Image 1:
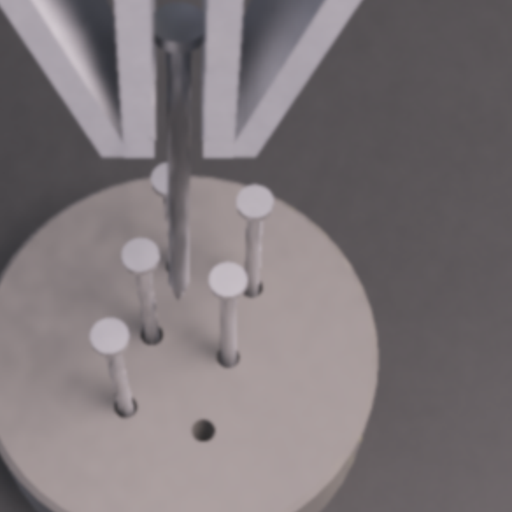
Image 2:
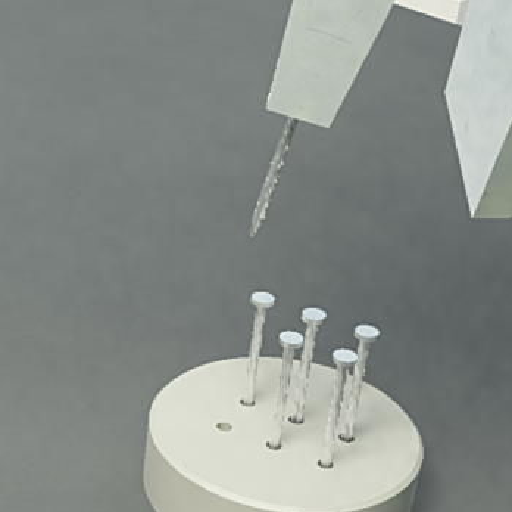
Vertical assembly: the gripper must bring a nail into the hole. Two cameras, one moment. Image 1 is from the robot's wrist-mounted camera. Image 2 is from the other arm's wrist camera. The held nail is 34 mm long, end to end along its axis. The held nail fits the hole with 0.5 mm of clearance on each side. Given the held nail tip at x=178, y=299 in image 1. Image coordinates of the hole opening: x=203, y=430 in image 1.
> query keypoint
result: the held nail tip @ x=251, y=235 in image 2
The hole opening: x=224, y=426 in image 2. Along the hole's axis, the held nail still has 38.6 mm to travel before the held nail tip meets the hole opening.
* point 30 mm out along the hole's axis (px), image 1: x=197, y=335
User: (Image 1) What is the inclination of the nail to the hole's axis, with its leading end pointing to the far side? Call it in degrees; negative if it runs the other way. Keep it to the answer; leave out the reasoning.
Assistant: -10
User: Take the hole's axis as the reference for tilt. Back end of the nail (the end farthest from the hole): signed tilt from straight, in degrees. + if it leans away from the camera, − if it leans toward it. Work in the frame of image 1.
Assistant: 10°
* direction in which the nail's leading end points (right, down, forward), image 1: [0.00, 0.57, 0.82]
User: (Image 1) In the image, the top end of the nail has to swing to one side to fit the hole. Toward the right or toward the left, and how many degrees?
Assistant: Toward the left, 3°
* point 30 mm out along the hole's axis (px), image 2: x=244, y=284
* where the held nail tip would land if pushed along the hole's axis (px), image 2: x=225, y=422
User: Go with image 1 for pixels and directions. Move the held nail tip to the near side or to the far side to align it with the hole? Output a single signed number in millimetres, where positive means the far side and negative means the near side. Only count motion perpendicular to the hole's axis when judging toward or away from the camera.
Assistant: -0.2
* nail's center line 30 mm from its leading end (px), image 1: x=178, y=67
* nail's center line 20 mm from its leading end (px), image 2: x=287, y=133
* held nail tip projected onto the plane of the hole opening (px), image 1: x=190, y=430
